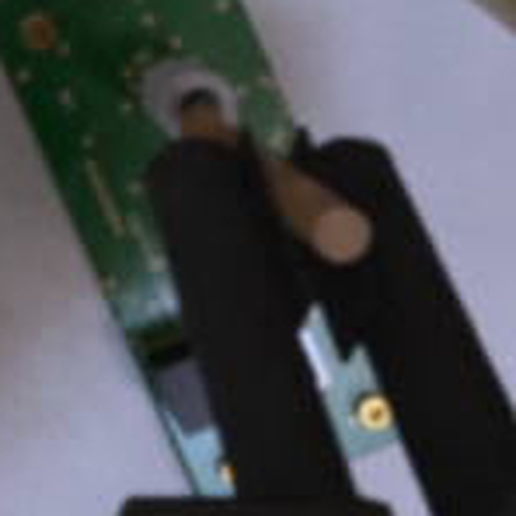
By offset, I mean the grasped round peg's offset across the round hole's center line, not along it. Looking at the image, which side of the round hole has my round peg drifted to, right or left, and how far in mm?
Left, 1.3 mm
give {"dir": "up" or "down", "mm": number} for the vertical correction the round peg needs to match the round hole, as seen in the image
{"dir": "up", "mm": 1.0}
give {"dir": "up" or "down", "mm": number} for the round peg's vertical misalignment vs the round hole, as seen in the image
{"dir": "down", "mm": 1.0}
